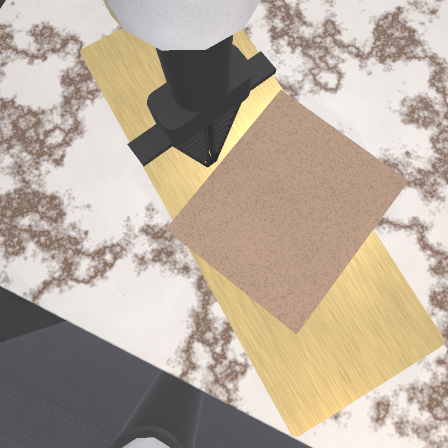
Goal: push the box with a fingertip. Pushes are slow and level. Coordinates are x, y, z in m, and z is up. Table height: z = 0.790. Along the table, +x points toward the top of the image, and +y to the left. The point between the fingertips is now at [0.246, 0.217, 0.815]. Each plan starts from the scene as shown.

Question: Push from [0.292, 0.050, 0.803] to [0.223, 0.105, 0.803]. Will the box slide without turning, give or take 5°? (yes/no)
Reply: yes

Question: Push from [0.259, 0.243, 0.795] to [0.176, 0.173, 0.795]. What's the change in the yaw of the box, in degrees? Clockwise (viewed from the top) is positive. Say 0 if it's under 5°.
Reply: -12

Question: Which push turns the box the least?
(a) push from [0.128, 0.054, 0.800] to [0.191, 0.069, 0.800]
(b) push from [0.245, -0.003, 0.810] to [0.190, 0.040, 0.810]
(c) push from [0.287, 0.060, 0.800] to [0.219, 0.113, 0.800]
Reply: (c)

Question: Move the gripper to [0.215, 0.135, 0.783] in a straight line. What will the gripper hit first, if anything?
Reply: The box

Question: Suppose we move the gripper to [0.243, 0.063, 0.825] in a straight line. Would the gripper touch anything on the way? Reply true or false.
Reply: true
